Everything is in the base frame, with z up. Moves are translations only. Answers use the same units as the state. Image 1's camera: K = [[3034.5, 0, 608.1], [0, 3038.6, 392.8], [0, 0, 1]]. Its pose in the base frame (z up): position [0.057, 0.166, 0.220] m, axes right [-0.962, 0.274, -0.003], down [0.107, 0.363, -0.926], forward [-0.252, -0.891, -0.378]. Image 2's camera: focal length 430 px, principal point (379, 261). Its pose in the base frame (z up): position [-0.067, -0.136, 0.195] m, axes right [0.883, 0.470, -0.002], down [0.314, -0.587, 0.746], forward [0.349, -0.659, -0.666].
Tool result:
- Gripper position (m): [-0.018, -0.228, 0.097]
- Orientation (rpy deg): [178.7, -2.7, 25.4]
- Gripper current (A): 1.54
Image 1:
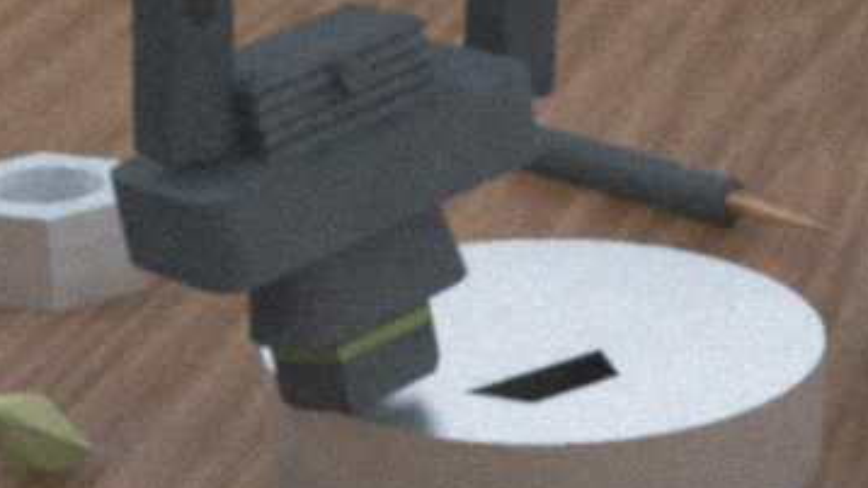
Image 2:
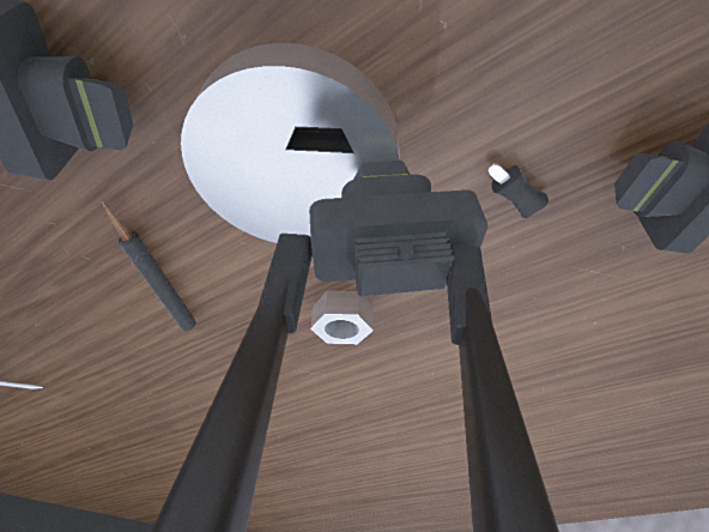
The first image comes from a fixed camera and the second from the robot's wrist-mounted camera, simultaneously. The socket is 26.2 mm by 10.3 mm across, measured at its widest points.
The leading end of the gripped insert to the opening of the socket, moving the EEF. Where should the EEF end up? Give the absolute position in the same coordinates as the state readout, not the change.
[-0.044, -0.228, 0.095]
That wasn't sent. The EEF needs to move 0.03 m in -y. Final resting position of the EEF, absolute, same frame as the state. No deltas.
[-0.018, -0.258, 0.097]
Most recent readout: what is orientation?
[178.7, -2.7, 25.4]
